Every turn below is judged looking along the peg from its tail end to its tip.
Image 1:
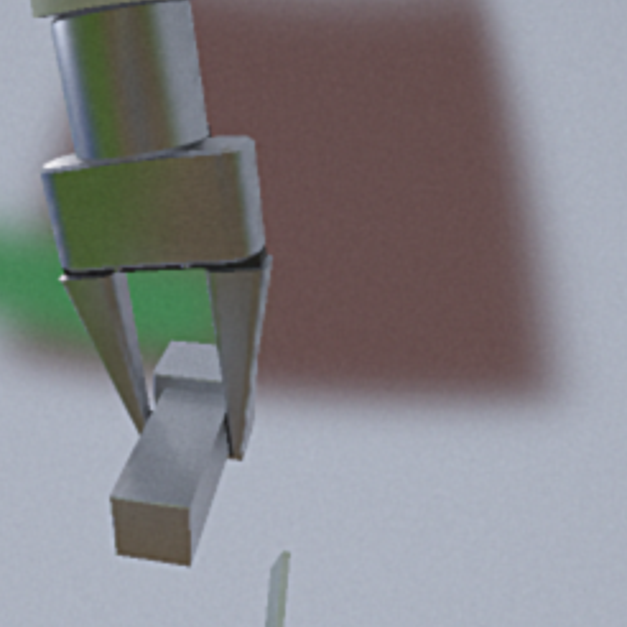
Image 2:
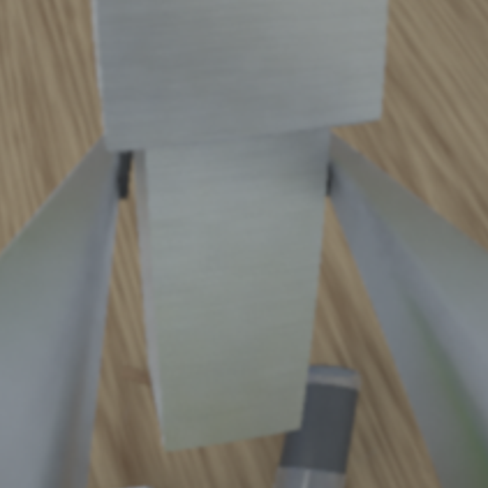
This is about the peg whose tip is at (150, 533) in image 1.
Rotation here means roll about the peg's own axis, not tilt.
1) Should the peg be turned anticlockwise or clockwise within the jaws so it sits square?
clockwise
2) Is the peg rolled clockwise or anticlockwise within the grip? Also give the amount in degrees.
anticlockwise, 8.0°
